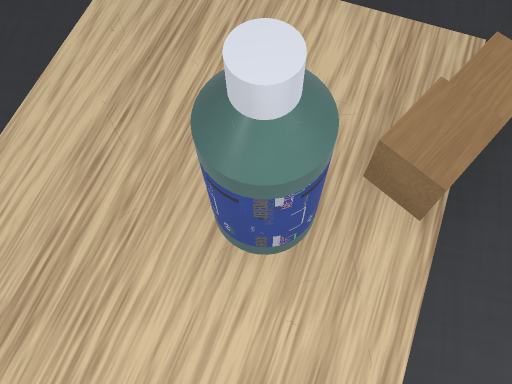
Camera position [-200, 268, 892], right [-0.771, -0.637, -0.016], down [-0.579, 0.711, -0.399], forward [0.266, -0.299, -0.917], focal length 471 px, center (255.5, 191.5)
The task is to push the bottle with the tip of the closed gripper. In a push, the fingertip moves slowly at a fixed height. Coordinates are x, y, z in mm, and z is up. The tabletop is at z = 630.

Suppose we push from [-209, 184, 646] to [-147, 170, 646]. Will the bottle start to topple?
No
